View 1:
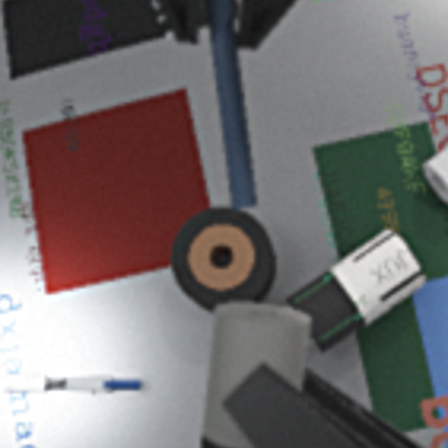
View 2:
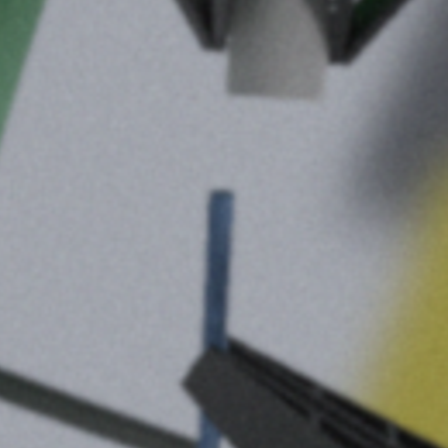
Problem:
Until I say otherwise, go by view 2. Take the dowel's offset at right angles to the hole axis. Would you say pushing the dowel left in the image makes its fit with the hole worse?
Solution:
Yes
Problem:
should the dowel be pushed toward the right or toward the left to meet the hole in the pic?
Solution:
toward the right
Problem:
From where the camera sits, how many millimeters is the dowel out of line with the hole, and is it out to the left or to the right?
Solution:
6.8 mm, to the left
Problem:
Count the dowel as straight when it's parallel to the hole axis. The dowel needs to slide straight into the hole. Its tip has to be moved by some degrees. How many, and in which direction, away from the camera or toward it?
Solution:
13 degrees, away from the camera.
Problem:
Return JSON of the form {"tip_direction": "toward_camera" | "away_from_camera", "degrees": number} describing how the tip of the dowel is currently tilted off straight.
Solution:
{"tip_direction": "toward_camera", "degrees": 13}
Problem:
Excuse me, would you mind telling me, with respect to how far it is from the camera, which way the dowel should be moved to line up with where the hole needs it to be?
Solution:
Nearer the camera
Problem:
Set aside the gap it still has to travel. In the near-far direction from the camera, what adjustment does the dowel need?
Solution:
Move it nearer the camera.
